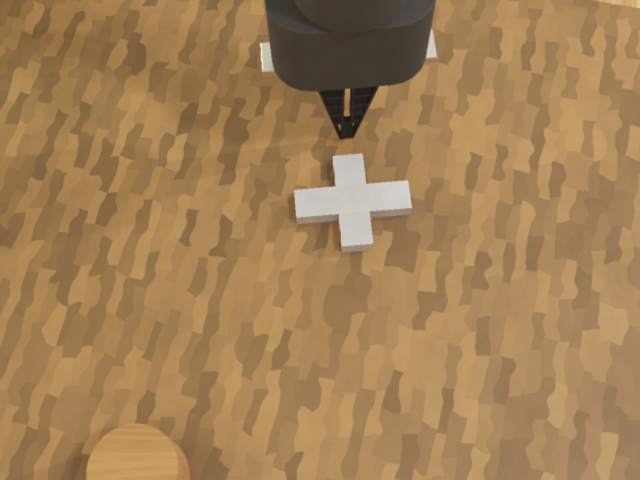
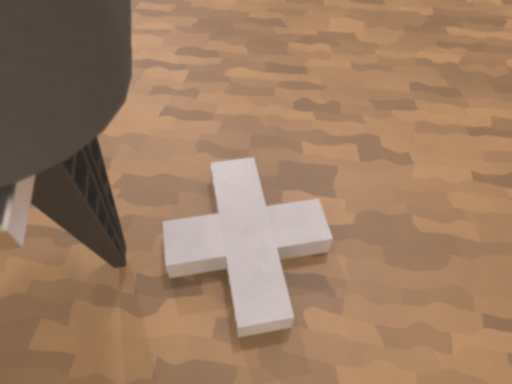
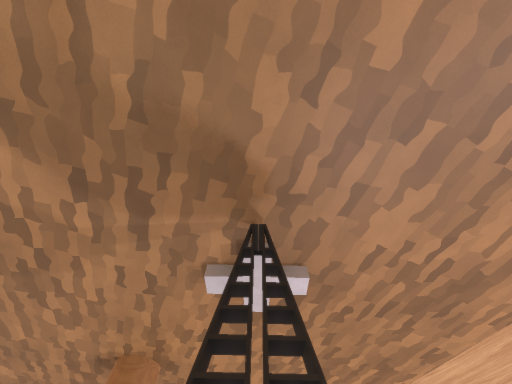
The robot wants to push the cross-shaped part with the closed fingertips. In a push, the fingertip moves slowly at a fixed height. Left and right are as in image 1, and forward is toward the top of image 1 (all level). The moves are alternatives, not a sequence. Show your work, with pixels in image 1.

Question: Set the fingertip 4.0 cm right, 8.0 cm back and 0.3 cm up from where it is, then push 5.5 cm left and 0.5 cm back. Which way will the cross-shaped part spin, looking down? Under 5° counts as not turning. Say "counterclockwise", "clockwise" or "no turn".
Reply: Center of mass: (352, 202)
Path: (403, 231) to (326, 238)
Looking along the push, its line passes 2.7 cm left of the center of mass.
Pushing on the left turns it clockwise.
Answer: clockwise

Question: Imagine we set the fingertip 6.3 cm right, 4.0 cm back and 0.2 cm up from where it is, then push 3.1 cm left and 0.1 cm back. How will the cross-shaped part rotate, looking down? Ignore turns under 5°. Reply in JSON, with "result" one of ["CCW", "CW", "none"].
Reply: Center of mass: (352, 202)
Path: (432, 182) to (390, 183)
Looking along the push, its line passes 1.4 cm right of the center of mass.
Pushing on the right turns it counterclockwise.
Answer: {"result": "CCW"}

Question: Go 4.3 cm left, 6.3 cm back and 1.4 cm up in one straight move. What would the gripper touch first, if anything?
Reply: Path of the gripper's tip: (346, 136) to (286, 204)
Height above the table: 0.4 cm to 1.9 cm
After 2.4 cm, a finger hits the cross-shaped part at (333, 156).
Answer: The cross-shaped part

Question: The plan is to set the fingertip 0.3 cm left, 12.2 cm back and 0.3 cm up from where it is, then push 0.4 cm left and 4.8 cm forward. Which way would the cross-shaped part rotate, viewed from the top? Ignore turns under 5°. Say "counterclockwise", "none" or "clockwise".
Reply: Center of mass: (352, 202)
Path: (344, 287) to (337, 224)
Looking along the push, its line passes 1.2 cm left of the center of mass.
Pushing on the left turns it clockwise.
Answer: clockwise

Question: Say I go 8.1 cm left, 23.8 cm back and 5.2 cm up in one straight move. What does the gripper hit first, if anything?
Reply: Path of the gripper's tip: (346, 136) to (212, 448)
Height above the table: 0.4 cm to 5.7 cm
After 1.9 cm, a finger hits the cross-shaped part at (341, 155).
Answer: The cross-shaped part

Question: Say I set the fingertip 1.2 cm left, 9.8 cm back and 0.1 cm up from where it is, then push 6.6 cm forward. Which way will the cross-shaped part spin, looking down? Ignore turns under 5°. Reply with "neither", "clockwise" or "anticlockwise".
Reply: Center of mass: (352, 202)
Path: (330, 257) to (330, 174)
Looking along the push, its line passes 1.6 cm left of the center of mass.
Pushing on the left turns it clockwise.
Answer: clockwise

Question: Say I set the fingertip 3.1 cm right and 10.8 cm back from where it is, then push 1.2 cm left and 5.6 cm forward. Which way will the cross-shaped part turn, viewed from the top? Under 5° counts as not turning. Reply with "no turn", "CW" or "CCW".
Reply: Center of mass: (352, 202)
Path: (393, 270) to (374, 198)
Looking along the push, its line passes 1.6 cm right of the center of mass.
Pushing on the right turns it counterclockwise.
Answer: CCW

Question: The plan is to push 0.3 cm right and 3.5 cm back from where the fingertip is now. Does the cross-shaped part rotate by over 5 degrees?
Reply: Center of mass: (352, 202)
Path: (346, 136) to (350, 177)
Looking along the push, its line passes 0.1 cm left of the center of mass.
That leaves almost no lever to turn it.
Answer: No
